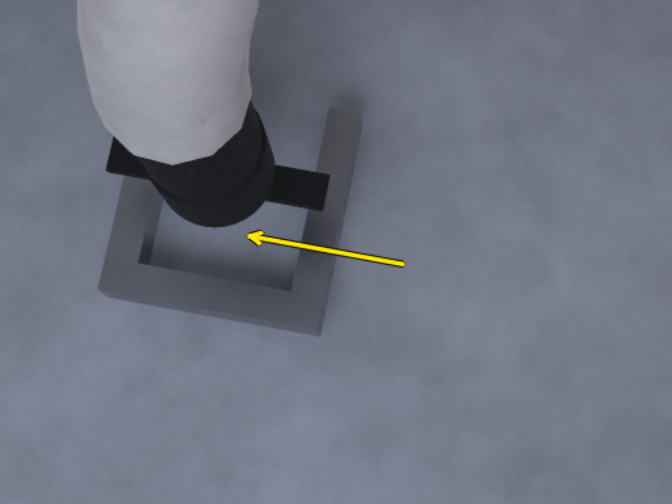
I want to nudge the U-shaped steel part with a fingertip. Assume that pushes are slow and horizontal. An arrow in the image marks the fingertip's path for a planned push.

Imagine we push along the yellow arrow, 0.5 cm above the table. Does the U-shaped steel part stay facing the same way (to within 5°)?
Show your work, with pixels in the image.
The push goes from (402, 264) to (250, 236).
In the image, it goes mostly left.
The center of mass is at (229, 228). Projected to the push's height, it's at (231, 232).
The push's line passes through the center of mass.
Pushing left, through the center of mass, slides it with almost no turn.
Answer: Yes
